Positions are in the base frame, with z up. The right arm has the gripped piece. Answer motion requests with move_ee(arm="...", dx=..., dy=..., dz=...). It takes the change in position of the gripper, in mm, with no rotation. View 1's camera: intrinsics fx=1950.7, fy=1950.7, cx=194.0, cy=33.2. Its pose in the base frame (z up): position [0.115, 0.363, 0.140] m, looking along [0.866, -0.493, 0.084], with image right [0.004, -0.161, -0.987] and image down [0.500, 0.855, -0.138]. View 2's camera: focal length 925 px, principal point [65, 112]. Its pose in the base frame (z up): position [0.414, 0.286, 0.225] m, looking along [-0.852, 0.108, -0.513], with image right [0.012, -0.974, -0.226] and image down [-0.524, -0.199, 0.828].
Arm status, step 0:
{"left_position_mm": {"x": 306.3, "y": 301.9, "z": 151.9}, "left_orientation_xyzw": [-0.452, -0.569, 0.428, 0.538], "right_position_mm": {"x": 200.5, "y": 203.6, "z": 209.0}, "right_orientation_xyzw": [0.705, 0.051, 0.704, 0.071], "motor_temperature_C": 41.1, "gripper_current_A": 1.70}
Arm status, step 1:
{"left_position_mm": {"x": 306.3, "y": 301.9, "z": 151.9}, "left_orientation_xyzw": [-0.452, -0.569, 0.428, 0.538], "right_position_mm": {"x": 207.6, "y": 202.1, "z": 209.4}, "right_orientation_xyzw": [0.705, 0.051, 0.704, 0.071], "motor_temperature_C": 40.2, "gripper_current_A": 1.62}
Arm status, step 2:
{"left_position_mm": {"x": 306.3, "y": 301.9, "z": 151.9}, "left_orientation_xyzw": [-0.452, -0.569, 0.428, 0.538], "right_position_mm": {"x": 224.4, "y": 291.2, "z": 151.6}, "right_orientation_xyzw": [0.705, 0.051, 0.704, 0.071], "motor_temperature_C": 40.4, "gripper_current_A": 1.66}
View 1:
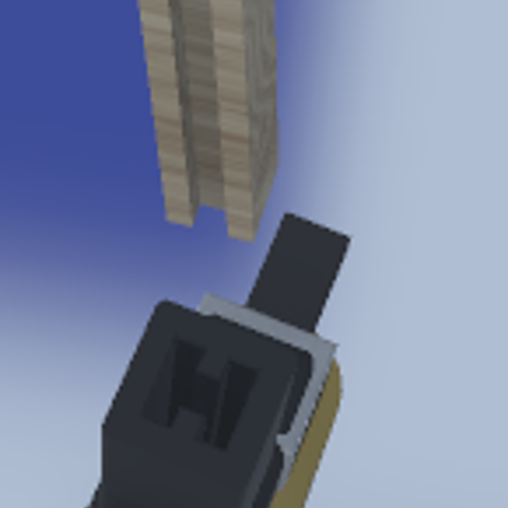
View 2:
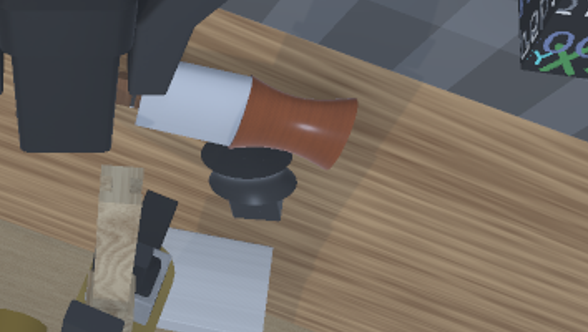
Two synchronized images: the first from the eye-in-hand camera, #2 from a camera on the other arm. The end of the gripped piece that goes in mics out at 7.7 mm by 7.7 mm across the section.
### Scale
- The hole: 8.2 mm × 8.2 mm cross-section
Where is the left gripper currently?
{"x": 306.3, "y": 301.9, "z": 151.9}
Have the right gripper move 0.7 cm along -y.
move_ee(arm="right", dx=0.0, dy=-7.0, dz=0.0)
